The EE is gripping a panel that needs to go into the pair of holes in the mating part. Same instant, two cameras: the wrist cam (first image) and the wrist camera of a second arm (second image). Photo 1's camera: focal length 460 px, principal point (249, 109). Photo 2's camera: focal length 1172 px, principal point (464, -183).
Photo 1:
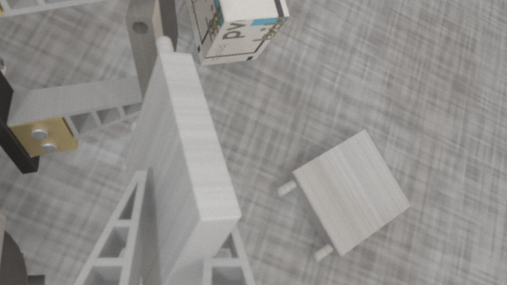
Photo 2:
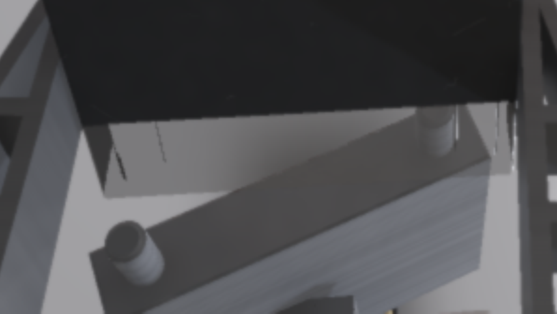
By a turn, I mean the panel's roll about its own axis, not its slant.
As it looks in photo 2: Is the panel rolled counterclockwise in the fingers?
Yes
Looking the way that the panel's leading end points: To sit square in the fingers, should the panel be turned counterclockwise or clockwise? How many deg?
20° counterclockwise
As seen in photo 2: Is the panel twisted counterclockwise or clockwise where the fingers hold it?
Counterclockwise
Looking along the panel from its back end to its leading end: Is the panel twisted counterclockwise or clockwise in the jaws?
Clockwise
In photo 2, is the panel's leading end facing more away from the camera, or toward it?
Toward
